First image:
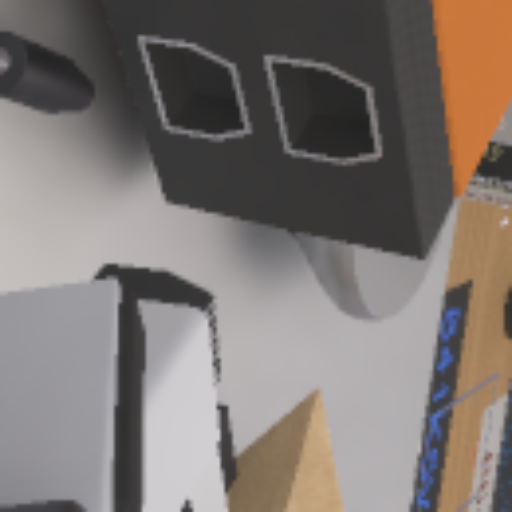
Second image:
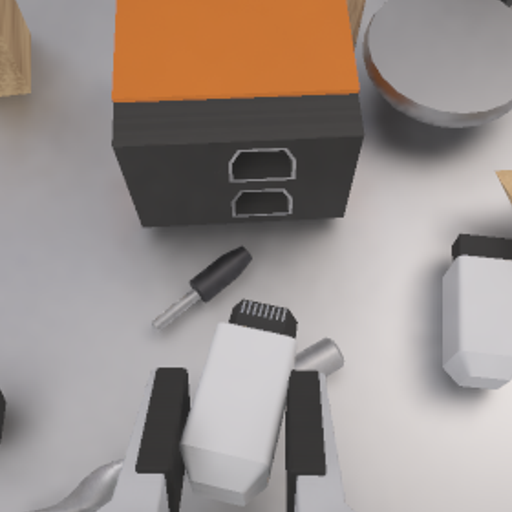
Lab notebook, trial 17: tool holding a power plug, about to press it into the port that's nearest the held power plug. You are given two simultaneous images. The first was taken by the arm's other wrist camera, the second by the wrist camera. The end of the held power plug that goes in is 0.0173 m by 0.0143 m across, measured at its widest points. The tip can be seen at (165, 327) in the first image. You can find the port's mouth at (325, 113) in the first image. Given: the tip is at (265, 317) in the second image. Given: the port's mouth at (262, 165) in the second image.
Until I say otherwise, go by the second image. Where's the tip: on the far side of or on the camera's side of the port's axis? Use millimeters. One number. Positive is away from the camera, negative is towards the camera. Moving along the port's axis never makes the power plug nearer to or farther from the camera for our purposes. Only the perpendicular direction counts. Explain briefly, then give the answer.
The second image: tip at (265, 317), port at (262, 165)
The first image: tip at (165, 327), port at (325, 113)
Let g be the gap along the axis, d the offset away from the second image's camera, and s the offset to the right in the second image
s ≈ -2.0 mm
In the second image it looks 39.1 mm out along the axis: 0.84 g + 0.54 d = 39.1
In the first image it looks -2.7 mm across the axis (right is positive): -0.83 d + 0.55 s = -2.7
Solving: g = 45.3 mm, d = 1.9 mm
So: 1.9
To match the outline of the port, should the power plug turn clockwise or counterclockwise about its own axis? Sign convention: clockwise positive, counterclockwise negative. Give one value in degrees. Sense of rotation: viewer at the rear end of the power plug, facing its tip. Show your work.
Across its tip, its midline runs from (233, 310) to (297, 324)
Matched to the port, that would run from (233, 310) to (297, 324)
So it's rolled about 0°
So: 0
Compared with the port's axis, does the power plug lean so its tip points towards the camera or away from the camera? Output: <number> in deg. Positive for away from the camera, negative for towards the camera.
11
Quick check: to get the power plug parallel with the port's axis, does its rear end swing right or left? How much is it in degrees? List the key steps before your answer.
Tip at (265, 317)
30 mm back along its center line: (235, 426)
If it were straight, that would be at (272, 434)
The difference has a component of 35.7 px left
At about 4.21 px/mm, that's 35.7 / 4.21 = 8.5 mm
Its rear end leans asin(8.5 / 30) = 16° that way, so its tip points right
So: Right, 16°
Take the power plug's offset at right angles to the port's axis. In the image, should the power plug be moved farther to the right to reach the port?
Yes
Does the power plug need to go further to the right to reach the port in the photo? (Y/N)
Y
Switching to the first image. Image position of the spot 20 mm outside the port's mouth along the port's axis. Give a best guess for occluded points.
(266, 206)
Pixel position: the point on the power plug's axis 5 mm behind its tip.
(150, 349)
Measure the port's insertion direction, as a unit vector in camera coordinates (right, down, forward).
[0.47, -0.64, 0.60]
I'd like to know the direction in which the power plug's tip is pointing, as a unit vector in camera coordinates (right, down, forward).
[0.37, -0.42, 0.83]
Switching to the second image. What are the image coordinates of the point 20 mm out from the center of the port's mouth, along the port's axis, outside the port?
(266, 227)
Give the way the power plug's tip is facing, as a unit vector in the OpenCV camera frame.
[0.22, -0.81, 0.55]
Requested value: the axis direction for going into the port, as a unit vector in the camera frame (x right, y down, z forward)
[-0.07, -0.91, 0.41]
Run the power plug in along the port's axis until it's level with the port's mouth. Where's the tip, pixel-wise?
(255, 169)
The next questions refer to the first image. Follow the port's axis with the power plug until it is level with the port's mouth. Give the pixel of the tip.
(311, 101)
